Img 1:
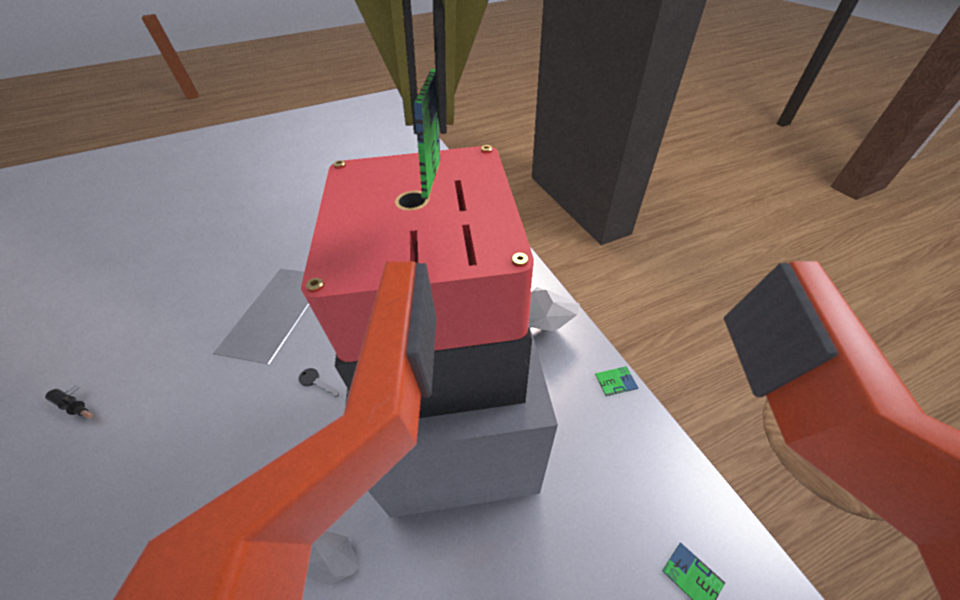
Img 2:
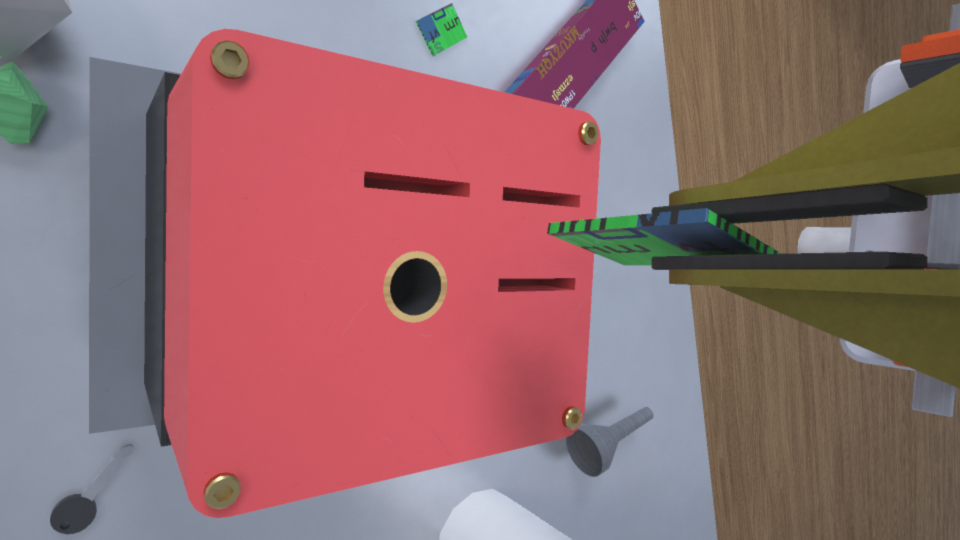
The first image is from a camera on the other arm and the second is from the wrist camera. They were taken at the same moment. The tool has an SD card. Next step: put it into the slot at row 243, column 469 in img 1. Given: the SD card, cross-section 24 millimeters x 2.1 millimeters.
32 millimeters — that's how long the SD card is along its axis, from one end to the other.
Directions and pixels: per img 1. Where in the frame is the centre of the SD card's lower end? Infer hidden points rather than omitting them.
(431, 179)
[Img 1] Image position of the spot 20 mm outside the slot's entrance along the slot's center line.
(465, 200)
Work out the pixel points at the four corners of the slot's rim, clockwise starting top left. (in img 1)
(461, 224), (469, 224), (477, 265), (468, 266)
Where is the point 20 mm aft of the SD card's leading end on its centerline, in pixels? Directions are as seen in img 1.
(428, 124)
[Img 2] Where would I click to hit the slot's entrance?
(543, 197)
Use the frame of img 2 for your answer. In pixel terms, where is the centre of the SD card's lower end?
(588, 245)
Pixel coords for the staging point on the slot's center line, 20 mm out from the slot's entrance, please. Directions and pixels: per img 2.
(604, 194)
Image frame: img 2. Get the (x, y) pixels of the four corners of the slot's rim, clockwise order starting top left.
(503, 186), (580, 195), (579, 207), (502, 200)
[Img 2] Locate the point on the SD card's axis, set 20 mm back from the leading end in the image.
(677, 241)
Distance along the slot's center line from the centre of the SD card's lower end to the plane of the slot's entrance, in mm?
24 mm
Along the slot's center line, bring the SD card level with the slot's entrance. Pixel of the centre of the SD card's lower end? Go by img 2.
(513, 241)
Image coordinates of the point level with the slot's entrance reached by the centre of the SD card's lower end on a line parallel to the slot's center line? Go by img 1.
(439, 233)
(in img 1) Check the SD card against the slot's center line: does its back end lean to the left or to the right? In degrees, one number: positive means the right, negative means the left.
+5
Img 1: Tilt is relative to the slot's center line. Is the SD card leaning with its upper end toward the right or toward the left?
Its upper end is leaning toward the right.
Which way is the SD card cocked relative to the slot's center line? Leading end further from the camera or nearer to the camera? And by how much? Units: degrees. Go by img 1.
Further, 3 deg
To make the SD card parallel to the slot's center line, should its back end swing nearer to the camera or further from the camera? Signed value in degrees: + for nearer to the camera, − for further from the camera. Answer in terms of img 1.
-3
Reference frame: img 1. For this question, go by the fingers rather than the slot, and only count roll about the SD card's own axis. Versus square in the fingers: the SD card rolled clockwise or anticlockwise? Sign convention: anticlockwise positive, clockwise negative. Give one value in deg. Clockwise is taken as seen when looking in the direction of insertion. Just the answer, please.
-14
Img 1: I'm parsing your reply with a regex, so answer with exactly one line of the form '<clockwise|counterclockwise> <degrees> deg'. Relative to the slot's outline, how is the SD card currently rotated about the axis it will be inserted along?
clockwise 14 deg
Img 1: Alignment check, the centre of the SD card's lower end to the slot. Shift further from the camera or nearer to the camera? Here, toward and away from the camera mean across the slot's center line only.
Nearer
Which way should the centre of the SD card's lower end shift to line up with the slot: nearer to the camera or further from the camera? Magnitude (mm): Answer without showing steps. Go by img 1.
Nearer, 9 mm
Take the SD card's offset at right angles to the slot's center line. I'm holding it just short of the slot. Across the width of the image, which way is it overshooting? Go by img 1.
To the left.
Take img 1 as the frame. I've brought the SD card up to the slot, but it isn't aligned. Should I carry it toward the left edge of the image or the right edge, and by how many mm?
The right edge, 11 mm
